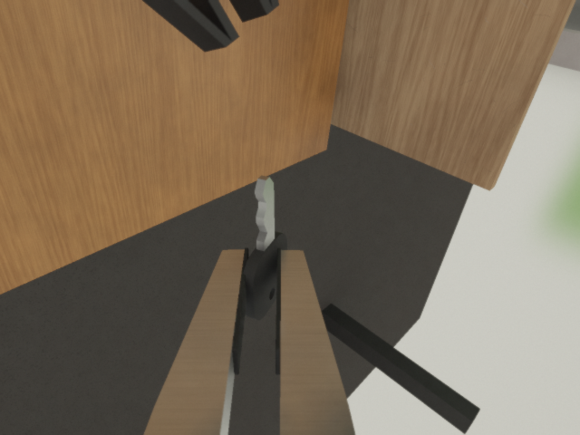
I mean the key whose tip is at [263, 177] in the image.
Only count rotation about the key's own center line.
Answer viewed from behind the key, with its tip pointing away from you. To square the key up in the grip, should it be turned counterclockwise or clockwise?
clockwise
